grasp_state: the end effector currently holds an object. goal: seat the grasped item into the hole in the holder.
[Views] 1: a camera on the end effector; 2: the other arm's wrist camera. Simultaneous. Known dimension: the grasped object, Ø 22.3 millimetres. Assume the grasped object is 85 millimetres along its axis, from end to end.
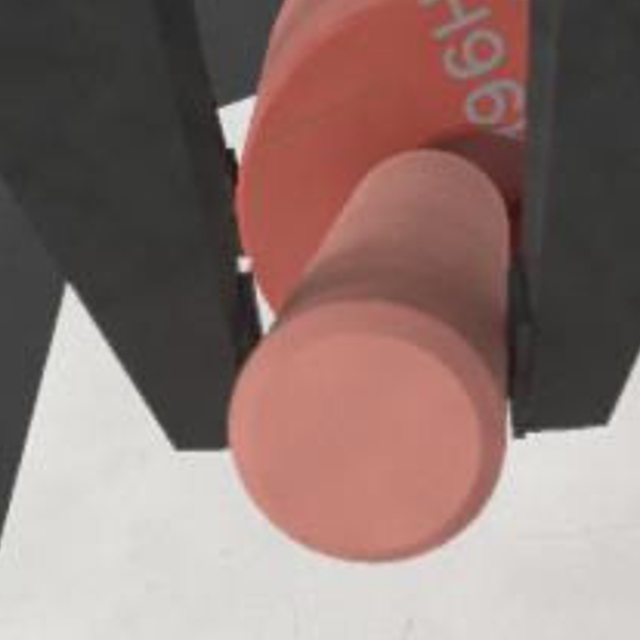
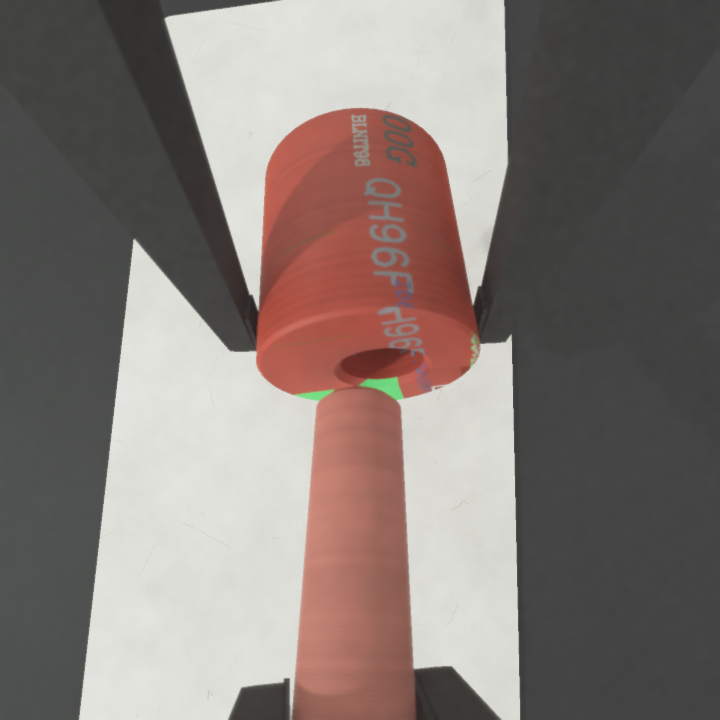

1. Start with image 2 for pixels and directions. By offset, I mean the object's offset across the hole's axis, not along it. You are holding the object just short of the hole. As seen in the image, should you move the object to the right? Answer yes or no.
Yes

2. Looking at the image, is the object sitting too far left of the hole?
Yes

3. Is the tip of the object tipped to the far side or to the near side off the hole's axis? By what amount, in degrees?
far side, 11°

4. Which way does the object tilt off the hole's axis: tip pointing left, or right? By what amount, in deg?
right, 3°

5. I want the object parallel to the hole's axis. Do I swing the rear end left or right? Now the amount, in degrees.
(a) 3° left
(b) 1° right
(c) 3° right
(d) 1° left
c

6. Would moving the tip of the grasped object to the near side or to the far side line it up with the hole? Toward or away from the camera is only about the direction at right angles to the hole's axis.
far side

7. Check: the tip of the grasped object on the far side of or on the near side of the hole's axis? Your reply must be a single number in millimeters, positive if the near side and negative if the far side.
4.2
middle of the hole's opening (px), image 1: (479, 216)
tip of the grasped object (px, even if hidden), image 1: (427, 230)
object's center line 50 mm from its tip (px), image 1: (399, 326)
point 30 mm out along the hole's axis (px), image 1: (497, 300)
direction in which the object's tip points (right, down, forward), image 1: [0.08, -0.36, 0.93]
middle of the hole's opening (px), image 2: (382, 369)
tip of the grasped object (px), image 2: (358, 404)
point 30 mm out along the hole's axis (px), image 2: (391, 477)
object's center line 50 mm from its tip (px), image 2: (355, 624)
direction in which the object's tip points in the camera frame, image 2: [0.01, -0.82, 0.58]
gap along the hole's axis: 11.2 mm
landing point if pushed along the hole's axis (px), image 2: (356, 365)
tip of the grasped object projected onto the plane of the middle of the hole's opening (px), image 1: (424, 202)

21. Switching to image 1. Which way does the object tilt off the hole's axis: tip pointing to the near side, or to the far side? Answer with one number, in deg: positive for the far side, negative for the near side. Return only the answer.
10

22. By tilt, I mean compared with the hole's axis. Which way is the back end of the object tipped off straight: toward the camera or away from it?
The back end is tipped toward the camera.
